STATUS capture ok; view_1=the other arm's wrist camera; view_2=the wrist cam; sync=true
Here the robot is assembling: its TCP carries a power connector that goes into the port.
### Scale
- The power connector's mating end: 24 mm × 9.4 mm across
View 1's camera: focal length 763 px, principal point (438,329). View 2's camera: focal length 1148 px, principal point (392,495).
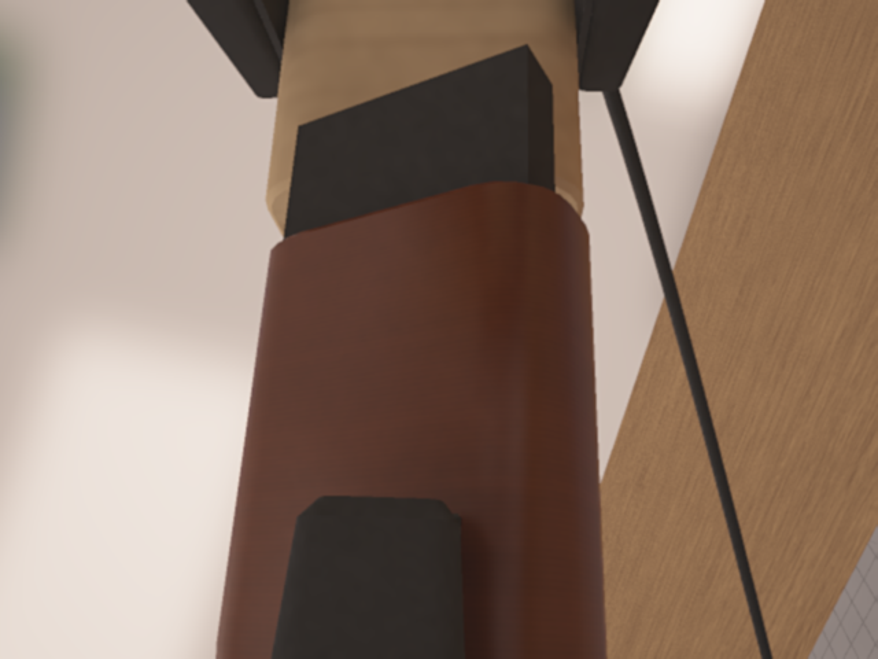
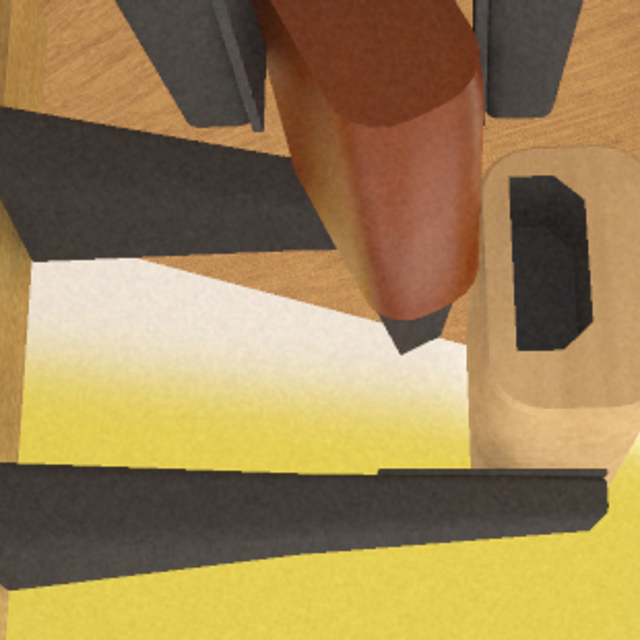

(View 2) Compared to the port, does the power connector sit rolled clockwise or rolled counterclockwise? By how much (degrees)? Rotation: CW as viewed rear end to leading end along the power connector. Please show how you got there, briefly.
Across its leading end, its midline runs from (358,278) to (423,246)
Matched to the port, that would run from (354,264) to (427,261)
So it's rolled about 26° counterclockwise
=> Counterclockwise, 26°
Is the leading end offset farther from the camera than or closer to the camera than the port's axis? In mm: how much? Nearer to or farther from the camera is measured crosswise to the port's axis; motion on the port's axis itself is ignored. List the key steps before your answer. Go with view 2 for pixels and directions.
View 2: leading end at (391,262), port at (550,261)
View 1: leading end at (429,115), port at (440,219)
Let g be the gap along the axis, d the offset away from view 2's camera, and s the offset to the right in view 2
s ≈ -20.3 mm
In view 2 it looks -4.1 mm out along the axis: 0.45 g + 0.88 d + 0.13 s = -4.1
In view 1 it looks -9.6 mm out along the axis: 0.87 g + 0.01 d + 0.49 s = -9.6
Solving: g = 0.4 mm, d = -1.9 mm
=> Closer, 1.9 mm
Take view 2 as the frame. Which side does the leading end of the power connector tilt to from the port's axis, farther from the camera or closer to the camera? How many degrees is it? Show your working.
If it were straight, the power connector would be seen about 26° from end-on
It's seen about 26° from end-on
Its rear end leans 26 - 26 = 0°
=> 0°
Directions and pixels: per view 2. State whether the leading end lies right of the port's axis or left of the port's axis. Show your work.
Leading end at (391,262), port at (550,261)
Gap along the axis ≈ 0.2 mm
Pushed straight in, it lands at (391,263)
Its miss has a component of 159.1 px left
Scale that way ≈ 7.84 px/mm
Offset = 159.1 / 7.84 = 20.3 mm
=> Left
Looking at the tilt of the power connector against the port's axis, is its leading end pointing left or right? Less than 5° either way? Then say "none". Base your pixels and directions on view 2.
none
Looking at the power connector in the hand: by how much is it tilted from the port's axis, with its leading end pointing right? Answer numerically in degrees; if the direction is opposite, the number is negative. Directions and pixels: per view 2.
1
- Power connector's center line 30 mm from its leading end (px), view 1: (413,425)
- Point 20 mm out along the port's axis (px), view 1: (435,380)
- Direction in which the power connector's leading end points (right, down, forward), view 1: [0.04, -0.92, 0.38]
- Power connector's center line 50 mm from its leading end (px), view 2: (356,5)
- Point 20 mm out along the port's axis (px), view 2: (569,179)
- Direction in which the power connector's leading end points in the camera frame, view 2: [0.06, 0.24, 0.97]
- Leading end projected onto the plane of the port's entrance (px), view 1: (429,113)
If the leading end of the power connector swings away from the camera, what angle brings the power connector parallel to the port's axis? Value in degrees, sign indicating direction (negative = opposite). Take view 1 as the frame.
-1
